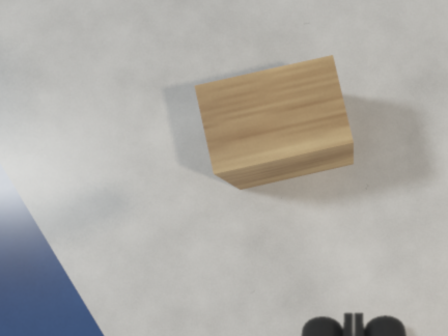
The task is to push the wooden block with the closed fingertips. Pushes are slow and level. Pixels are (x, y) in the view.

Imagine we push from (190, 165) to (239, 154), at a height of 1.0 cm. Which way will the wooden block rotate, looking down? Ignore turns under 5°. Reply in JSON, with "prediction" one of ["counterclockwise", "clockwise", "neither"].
{"prediction": "neither"}
